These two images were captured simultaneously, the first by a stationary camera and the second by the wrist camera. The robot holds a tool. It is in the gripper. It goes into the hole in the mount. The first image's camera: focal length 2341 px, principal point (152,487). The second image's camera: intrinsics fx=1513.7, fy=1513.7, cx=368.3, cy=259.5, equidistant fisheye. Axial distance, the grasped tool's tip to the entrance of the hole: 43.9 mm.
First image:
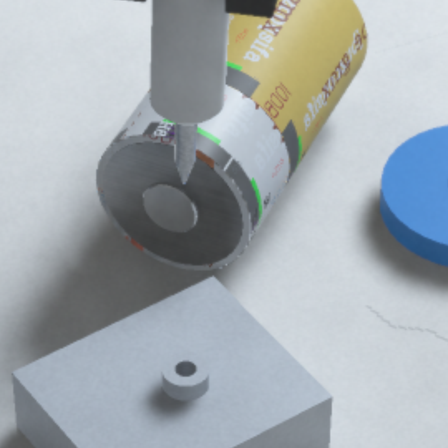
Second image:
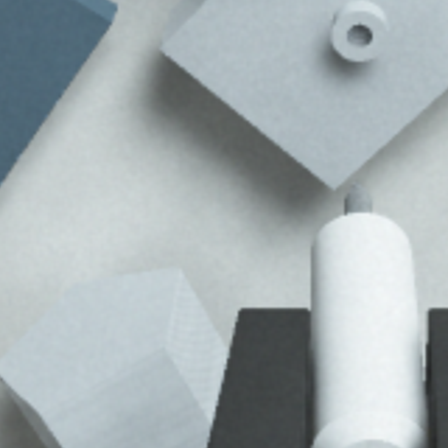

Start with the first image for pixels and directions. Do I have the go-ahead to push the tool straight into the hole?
Not yet. Swing the tool's rear end 2 degrees left, pivoting on its tip. Then guide it straight in.
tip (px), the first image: (184,183)
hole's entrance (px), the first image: (185,368)
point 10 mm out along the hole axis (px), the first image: (185,329)
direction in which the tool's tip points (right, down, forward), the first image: [-0.02, 0.66, 0.75]
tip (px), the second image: (357,182)
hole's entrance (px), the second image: (359,36)
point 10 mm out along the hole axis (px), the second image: (359,65)
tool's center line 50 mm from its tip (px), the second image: (370,431)
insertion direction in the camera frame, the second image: [0.00, -0.56, 0.83]
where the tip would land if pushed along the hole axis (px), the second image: (359,35)
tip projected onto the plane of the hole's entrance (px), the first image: (185,368)
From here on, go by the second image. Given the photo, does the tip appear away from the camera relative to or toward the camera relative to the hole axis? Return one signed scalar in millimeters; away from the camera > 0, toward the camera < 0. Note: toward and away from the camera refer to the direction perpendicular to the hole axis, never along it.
-0.2
